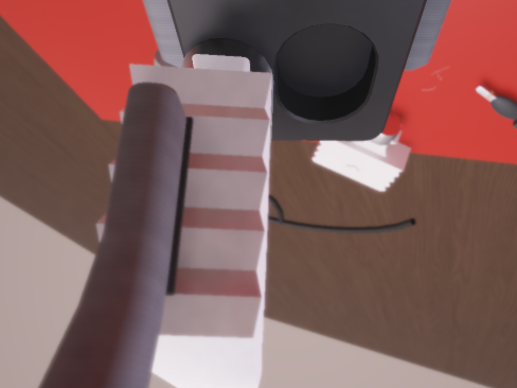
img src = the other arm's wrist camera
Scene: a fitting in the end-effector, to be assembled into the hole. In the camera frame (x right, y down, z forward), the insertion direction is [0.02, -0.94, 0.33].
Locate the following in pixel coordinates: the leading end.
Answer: (229,87)
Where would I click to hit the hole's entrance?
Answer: (324,81)
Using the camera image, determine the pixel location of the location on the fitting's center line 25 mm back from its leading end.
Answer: (220,189)
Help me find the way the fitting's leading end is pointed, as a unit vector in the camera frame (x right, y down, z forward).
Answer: [0.02, -0.93, 0.37]
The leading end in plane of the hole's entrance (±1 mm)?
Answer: yes
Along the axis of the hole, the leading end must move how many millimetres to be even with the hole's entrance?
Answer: 1.0 mm
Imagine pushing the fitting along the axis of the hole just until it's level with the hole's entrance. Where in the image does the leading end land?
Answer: (229,83)
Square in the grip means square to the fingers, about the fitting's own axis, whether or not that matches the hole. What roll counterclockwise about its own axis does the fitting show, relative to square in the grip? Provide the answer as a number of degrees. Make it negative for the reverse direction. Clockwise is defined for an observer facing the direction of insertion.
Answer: -4
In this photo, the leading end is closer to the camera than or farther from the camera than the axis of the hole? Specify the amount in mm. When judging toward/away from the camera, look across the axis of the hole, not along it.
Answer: 2.1 mm farther
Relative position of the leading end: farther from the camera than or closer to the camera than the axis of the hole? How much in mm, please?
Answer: 2.1 mm farther
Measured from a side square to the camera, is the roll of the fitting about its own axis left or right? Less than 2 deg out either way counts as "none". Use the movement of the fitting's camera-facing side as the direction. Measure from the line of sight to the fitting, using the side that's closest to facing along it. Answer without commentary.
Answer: left
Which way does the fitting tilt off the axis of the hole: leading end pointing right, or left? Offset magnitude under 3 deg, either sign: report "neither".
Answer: neither
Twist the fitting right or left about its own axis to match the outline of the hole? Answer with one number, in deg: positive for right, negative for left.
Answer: -3
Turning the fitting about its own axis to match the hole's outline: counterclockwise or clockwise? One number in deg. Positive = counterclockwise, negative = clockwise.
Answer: 3
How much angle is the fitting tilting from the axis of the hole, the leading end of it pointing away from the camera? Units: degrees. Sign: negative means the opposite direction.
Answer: 2
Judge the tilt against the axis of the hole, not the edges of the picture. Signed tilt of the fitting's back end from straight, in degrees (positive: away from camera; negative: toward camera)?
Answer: -2°
